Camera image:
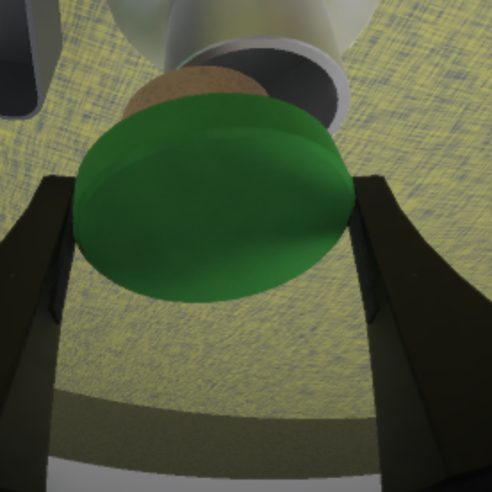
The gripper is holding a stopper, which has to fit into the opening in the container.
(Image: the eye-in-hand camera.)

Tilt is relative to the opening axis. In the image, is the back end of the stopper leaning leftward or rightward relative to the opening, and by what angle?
Rightward, 8°
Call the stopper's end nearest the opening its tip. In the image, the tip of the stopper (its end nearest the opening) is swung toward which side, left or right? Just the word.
left
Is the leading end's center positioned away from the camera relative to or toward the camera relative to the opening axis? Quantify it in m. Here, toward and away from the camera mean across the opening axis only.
toward, 0.0004 m
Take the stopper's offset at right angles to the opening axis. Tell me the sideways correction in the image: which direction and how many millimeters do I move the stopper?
Right, 11.0 mm
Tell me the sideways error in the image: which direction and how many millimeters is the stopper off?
Left, 11.0 mm
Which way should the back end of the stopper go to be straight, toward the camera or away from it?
Away from the camera, by 5°.
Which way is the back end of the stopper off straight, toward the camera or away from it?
Toward the camera, by 5°.
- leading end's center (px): (198, 126)
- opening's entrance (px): (255, 110)
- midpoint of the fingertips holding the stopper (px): (213, 190)
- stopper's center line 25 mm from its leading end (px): (216, 225)
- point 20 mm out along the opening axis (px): (262, 189)
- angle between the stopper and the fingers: 10°
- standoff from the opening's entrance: 0.0044 m
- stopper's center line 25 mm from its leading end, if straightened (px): (195, 234)
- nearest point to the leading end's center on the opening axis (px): (257, 126)
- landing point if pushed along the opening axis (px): (199, 111)
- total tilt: 9°
